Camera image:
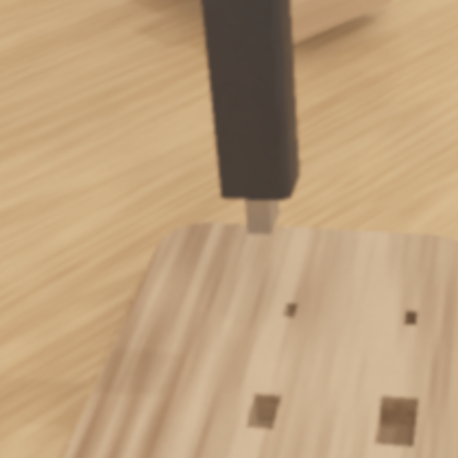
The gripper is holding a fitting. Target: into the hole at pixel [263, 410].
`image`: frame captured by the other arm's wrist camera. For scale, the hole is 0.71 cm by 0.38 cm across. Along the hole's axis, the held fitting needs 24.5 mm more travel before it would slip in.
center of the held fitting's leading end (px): [264, 224]
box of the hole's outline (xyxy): [245, 392, 281, 428]
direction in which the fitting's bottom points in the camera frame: [0.05, 0.81, 0.59]
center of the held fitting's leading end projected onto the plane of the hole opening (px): [273, 365]
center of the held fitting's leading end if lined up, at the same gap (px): [251, 266]
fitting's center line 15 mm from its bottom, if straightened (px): [256, 119]

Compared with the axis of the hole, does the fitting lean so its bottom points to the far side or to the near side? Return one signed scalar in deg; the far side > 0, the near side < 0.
-7.9

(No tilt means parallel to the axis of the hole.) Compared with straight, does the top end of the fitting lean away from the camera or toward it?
away

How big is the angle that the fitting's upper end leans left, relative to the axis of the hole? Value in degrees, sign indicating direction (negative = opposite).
0.3

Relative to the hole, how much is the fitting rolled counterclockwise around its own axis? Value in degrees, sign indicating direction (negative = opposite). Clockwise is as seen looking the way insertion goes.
0.5

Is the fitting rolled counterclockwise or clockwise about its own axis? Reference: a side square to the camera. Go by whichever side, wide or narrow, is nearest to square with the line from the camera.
clockwise

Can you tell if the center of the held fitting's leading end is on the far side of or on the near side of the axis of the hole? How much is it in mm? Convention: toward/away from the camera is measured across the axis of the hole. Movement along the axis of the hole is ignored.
9.6 mm to the far side

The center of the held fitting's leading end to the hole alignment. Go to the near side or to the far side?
near side

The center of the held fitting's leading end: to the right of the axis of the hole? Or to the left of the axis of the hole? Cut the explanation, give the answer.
right
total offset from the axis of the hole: 9.8 mm
